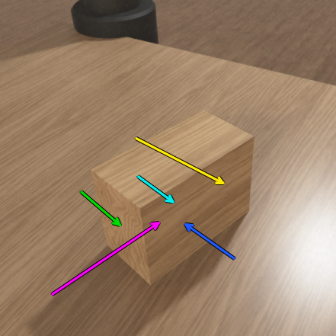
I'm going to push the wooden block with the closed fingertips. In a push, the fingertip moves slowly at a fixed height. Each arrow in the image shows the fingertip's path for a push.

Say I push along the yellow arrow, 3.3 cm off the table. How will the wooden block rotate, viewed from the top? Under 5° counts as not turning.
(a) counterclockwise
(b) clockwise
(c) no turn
b

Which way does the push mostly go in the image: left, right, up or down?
right
